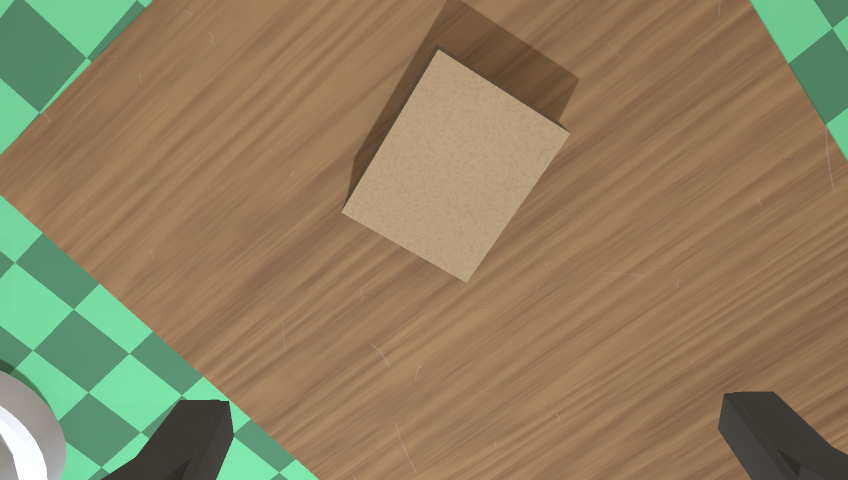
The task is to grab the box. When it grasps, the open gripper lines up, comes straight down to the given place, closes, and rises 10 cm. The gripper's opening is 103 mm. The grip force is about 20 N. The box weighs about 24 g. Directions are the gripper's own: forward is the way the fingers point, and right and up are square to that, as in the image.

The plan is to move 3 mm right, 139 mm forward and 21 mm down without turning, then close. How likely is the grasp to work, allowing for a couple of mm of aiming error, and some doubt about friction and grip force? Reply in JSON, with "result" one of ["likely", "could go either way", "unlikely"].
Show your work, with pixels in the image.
Open fingertips: [335, 255] and [580, 252]
Their height above the table: 9 mm
Way in: clear.
The fingers overlap it by 14 mm from their tips.
They meet a corner or a slope.
That's too steep for friction to hold.
Answer: {"result": "unlikely"}

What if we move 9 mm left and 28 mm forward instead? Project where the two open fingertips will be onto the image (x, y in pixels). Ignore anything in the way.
[225, 349] and [635, 343]

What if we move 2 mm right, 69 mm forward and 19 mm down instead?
[304, 333] and [626, 328]
